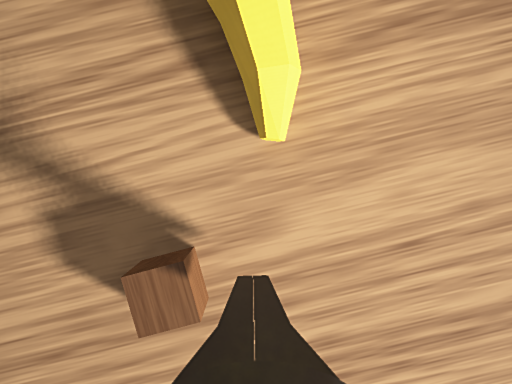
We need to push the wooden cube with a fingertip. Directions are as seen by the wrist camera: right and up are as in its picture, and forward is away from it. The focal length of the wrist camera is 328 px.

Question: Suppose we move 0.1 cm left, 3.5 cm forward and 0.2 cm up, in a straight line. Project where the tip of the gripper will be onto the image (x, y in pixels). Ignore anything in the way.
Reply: (252, 258)

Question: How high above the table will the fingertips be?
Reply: -1.8 cm

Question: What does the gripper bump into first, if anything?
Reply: The table

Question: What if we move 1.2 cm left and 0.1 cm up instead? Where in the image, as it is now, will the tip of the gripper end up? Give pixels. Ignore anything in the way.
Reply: (226, 275)

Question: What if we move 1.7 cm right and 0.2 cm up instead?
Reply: (292, 275)
